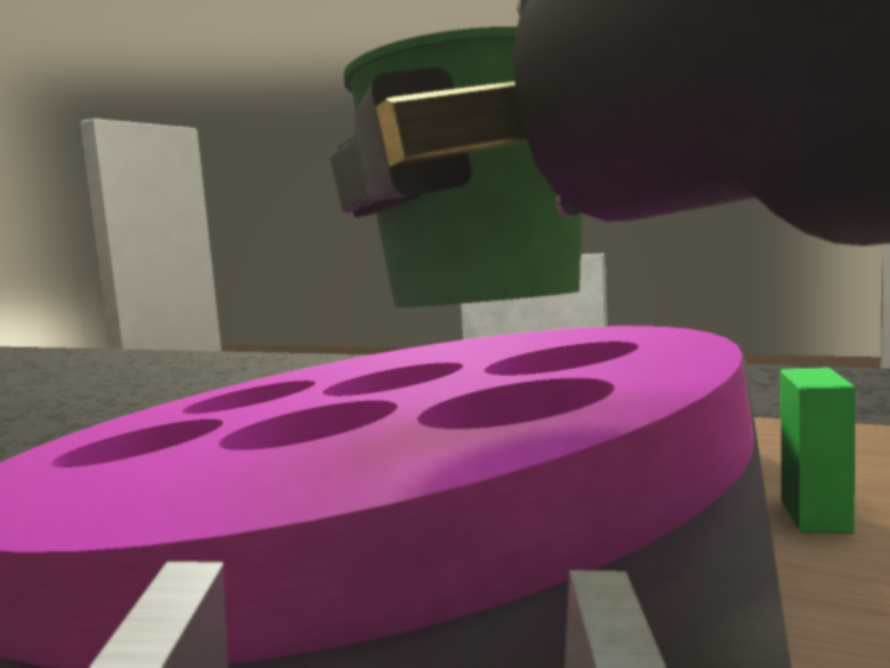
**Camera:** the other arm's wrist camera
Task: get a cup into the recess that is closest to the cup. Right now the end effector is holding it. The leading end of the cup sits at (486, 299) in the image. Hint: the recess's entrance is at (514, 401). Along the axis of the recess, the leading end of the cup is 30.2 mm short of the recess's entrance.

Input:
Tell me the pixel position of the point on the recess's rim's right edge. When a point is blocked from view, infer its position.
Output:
(613, 384)
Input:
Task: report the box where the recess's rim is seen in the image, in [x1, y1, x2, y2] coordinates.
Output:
[417, 377, 614, 429]
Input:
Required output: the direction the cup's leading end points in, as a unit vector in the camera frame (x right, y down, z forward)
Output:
[0.08, 0.99, 0.07]
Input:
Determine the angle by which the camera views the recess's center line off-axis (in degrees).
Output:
78
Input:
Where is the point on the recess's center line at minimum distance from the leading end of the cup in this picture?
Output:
(495, 293)
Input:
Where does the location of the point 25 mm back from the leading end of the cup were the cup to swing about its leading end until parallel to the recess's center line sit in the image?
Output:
(469, 200)
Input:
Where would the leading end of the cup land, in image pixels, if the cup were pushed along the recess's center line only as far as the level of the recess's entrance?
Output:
(506, 414)
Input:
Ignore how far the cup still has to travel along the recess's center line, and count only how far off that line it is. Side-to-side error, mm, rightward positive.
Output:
-2.7 mm
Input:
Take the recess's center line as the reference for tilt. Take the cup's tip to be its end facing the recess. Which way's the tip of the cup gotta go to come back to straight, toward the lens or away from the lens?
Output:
Away
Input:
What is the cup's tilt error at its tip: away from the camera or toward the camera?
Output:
The tip is off by 2° toward the camera.
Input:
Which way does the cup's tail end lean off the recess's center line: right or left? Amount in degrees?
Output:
5° right
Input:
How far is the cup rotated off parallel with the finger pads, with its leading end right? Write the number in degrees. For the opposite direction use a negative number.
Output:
-8
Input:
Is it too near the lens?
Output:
Yes
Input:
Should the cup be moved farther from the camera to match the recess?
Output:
Yes
